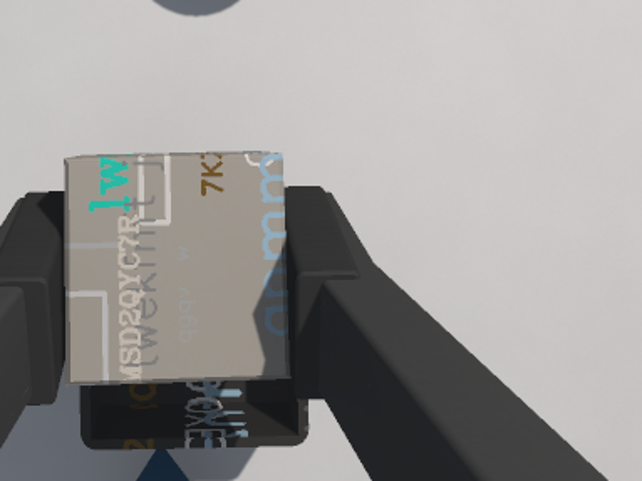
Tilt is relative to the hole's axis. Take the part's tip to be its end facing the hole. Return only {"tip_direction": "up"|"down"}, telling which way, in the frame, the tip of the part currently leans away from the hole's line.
{"tip_direction": "down"}
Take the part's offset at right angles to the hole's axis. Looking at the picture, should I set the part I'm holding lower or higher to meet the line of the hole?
lower
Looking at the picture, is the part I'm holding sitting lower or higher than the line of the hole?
higher
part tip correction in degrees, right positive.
2
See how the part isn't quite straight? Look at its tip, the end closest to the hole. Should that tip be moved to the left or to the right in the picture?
Right
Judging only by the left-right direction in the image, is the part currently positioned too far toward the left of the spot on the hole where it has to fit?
Yes
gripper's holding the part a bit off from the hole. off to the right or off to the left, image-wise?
to the left
